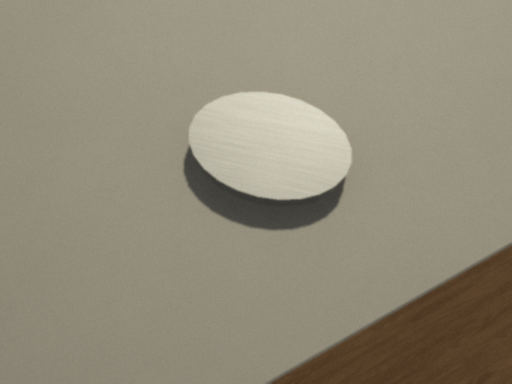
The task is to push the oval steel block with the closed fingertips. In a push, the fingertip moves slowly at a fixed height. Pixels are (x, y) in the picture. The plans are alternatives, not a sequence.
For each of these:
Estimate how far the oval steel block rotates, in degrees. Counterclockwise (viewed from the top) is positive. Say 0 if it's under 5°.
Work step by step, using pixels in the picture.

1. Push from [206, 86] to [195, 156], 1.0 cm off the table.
Center of mass: [269, 149]
Looking along the push, its line passes 5.7 cm right of the center of mass.
Pushing on the right turns it counterclockwise.
Answer: 39

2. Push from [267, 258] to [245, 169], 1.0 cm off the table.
Center of mass: [269, 149]
Looking along the push, its line passes 2.2 cm left of the center of mass.
Pushing on the left turns it clockwise.
Answer: -17

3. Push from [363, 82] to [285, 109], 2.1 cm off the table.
Center of mass: [269, 149]
Looking along the push, its line passes 2.4 cm right of the center of mass.
Pushing on the right turns it counterclockwise.
Answer: 9

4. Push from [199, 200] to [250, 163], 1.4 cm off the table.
Center of mass: [269, 149]
The line of the push goes through the center of mass.
That leaves almost no lever to turn it.
Answer: 0

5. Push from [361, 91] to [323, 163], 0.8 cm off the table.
Center of mass: [269, 149]
Looking along the push, its line passes 4.2 cm left of the center of mass.
Pushing on the left turns it clockwise.
Answer: -26
